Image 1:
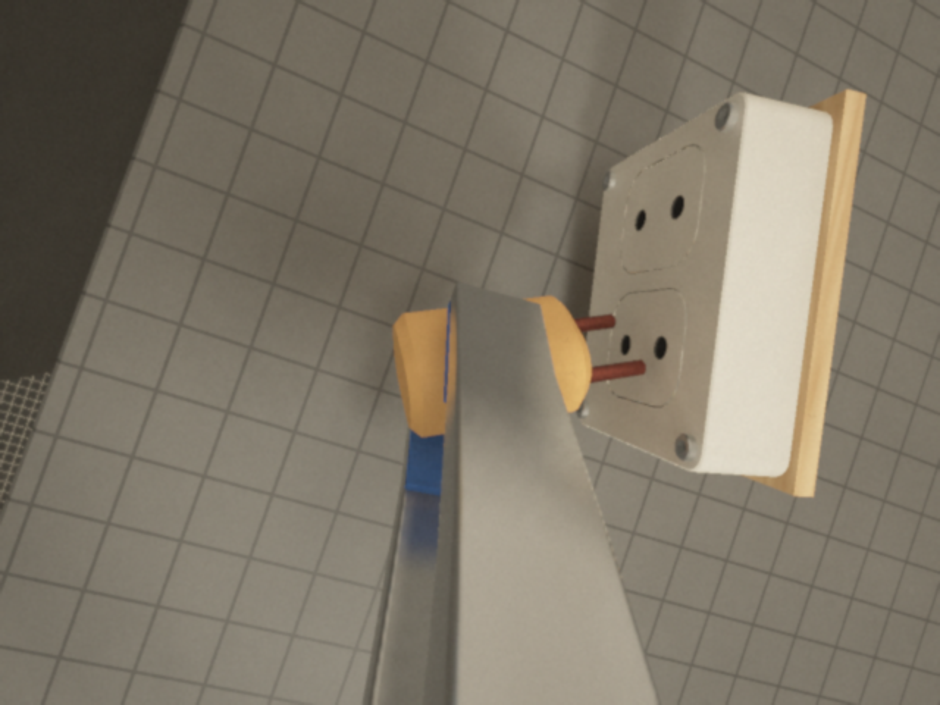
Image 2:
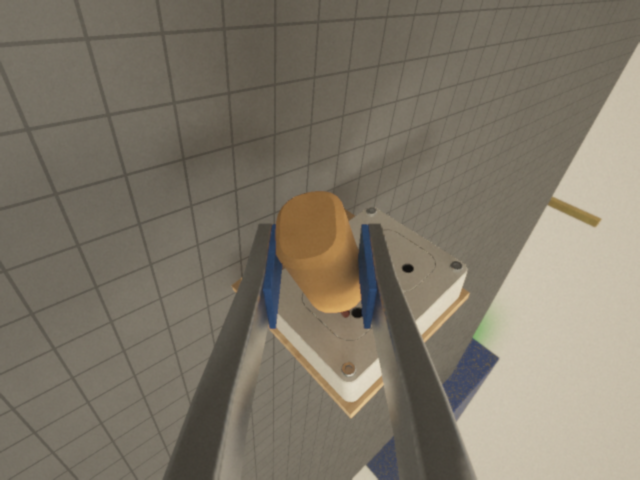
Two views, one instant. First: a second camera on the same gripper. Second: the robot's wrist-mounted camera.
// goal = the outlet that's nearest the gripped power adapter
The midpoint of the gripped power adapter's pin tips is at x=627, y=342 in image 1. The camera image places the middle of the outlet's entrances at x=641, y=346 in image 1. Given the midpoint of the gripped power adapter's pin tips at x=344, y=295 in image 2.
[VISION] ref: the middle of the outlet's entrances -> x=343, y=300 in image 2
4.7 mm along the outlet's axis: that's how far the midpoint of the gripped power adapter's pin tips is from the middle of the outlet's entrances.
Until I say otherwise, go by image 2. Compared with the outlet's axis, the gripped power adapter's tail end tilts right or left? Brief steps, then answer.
Tip at x=344, y=295
50 mm back along its center line: x=318, y=244
If it were straight, that would be at x=339, y=224
The difference has a component of 22.1 px left
At about 2.59 px/mm, that's 22.1 / 2.59 = 8.5 mm
Its tail end leans asin(8.5 / 50) = 10° that way, so its tip points right
Final answer: Left

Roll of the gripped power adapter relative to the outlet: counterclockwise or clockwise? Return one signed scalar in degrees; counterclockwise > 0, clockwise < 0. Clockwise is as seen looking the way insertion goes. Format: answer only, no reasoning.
-42

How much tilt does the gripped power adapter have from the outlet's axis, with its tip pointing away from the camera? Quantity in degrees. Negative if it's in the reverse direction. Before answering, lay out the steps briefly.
Tip at x=344, y=295
50 mm back along its center line: x=318, y=244
If it were straight, that would be at x=339, y=224
The difference has a component of 15.4 px towards the camera
At about 1.91 px/mm, that's 15.4 / 1.91 = 8.1 mm
Its tail end leans asin(8.1 / 50) = 9° that way, so its tip points away from the camera
Final answer: 9
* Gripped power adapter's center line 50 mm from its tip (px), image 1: x=455, y=367
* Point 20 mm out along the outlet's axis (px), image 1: x=576, y=338
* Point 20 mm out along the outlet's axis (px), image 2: x=341, y=277
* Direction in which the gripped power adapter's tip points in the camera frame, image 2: [0.26, 0.51, 0.82]
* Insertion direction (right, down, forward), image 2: [0.09, 0.66, 0.74]
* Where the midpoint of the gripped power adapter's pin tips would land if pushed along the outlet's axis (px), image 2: x=344, y=300
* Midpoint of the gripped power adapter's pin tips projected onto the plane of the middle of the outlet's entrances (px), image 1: x=642, y=344
